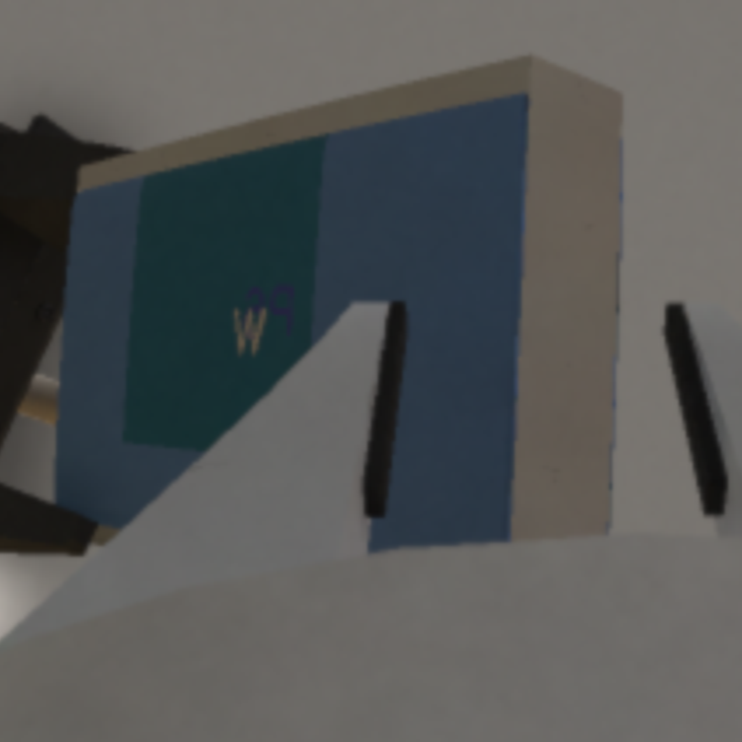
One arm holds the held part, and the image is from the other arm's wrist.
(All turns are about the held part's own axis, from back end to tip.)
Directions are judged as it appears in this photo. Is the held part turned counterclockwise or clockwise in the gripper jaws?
counterclockwise
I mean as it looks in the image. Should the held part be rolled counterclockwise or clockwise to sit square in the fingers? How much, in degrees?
clockwise, 22°
